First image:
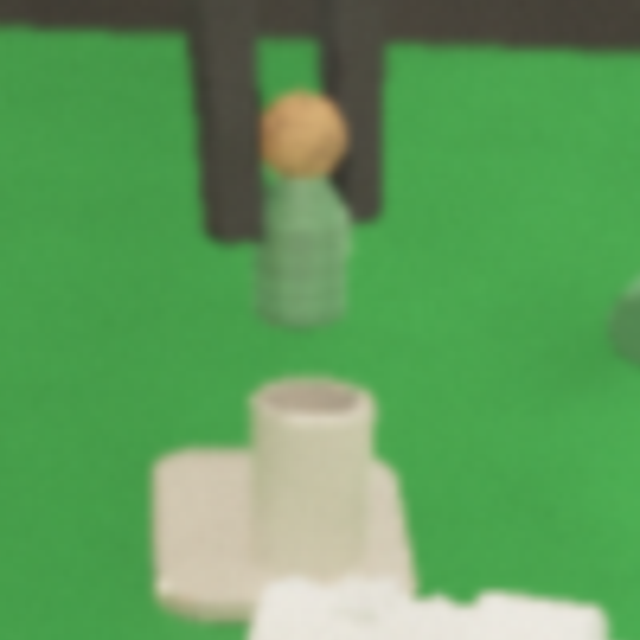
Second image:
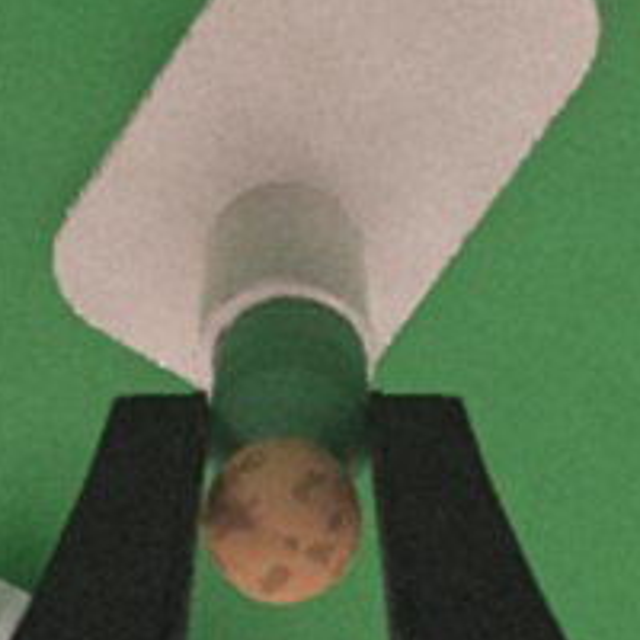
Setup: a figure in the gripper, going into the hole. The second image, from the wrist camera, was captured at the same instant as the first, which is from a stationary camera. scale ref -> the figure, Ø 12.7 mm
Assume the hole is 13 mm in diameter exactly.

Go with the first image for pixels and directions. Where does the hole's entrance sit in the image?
x=313, y=399

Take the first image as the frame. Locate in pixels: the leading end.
x=298, y=314

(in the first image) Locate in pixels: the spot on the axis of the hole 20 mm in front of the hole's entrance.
x=321, y=256

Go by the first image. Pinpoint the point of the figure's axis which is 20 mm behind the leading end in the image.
x=300, y=170

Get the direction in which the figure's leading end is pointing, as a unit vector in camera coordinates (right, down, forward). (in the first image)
[-0.02, 0.93, 0.36]

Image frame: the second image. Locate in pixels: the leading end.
x=292, y=363

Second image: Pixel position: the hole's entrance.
x=284, y=361

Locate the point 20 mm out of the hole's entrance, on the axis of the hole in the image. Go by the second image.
x=284, y=478

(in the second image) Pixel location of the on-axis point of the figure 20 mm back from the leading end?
x=284, y=486

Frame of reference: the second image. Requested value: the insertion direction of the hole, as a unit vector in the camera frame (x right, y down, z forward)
[0.00, -0.30, 0.95]

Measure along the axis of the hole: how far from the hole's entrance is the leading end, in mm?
10.4 mm

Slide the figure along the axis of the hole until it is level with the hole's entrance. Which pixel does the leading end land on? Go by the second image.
x=291, y=308

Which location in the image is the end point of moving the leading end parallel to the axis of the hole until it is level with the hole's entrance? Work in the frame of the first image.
x=295, y=387

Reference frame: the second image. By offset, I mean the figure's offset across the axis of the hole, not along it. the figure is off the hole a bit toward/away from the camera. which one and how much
toward, 5.1 mm

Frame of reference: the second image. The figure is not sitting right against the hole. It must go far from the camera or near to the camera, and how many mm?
Far from the camera, by 5.1 mm.

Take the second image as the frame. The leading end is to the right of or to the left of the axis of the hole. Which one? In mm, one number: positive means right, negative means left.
0.7

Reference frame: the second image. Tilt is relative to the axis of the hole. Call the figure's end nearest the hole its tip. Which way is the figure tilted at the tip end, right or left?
Right

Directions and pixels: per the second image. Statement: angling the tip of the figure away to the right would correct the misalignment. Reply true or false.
false

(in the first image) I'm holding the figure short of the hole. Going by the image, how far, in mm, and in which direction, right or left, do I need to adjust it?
2.6 mm, right

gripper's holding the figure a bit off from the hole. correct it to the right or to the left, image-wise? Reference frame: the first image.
to the right
